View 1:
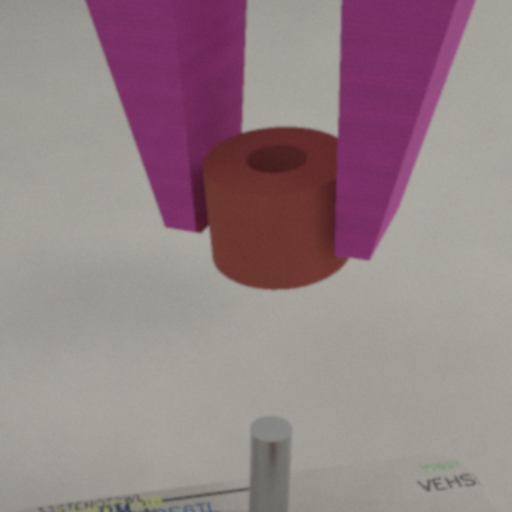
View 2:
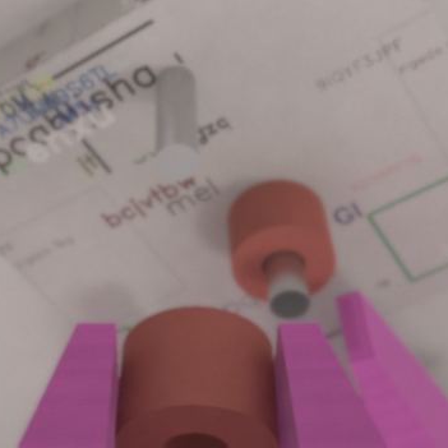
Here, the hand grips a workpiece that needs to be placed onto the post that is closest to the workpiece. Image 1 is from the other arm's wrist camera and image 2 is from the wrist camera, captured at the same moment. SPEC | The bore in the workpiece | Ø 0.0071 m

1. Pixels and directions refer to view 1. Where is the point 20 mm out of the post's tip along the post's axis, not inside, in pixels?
[274, 311]
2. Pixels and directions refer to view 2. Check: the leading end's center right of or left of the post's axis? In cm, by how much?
Right, 0.2 cm
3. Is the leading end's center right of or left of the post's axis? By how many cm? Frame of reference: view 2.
Right, 0.2 cm
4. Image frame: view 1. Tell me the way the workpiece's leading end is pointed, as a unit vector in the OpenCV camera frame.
[0.08, 0.74, 0.66]
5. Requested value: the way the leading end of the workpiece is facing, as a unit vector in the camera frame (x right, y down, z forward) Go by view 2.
[0.04, -0.66, 0.75]
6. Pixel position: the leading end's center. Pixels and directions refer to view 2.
[197, 352]
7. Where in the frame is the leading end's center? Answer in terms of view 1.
[281, 252]
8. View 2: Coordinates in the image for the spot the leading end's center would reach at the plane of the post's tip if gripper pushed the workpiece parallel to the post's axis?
[190, 185]
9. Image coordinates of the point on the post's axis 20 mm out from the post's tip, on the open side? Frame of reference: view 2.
[179, 260]
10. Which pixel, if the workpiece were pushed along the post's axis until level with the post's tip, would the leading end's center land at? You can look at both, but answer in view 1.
[274, 447]
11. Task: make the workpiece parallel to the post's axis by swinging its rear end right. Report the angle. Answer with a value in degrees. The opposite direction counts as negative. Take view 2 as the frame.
3
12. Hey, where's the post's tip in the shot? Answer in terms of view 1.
[271, 428]
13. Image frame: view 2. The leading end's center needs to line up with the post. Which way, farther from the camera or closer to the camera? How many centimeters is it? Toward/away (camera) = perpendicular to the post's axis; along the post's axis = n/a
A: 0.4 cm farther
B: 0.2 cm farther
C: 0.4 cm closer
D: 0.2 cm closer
C
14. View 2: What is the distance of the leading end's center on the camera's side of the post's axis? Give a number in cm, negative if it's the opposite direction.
-0.4
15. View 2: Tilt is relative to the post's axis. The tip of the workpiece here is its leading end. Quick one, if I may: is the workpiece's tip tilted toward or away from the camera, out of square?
Toward
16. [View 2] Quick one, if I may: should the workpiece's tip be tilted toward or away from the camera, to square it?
Away
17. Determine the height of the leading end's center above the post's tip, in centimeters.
3.1 cm
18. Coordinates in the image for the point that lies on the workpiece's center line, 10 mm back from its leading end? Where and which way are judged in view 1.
[277, 178]
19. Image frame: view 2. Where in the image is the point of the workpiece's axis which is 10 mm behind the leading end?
[196, 430]
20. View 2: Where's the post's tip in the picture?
[177, 162]
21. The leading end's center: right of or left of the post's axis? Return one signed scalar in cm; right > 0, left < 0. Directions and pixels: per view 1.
0.1
